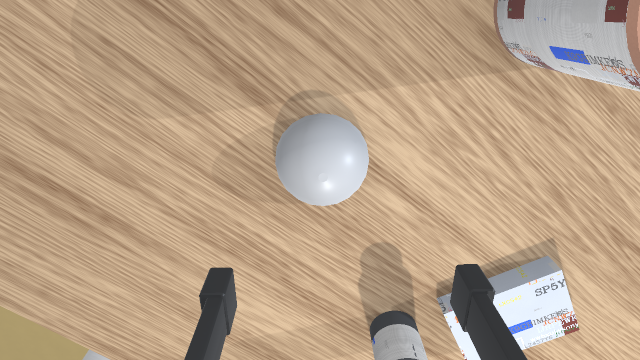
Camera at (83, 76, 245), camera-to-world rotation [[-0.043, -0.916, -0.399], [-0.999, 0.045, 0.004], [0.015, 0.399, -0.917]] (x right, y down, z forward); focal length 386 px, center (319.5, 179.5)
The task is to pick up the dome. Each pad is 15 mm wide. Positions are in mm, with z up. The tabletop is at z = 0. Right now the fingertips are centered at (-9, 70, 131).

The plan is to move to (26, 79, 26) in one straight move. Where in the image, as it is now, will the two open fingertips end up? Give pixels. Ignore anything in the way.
(244, 119) and (381, 117)

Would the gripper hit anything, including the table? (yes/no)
no

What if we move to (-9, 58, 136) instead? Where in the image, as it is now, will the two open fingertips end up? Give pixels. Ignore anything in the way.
(266, 295) and (490, 292)
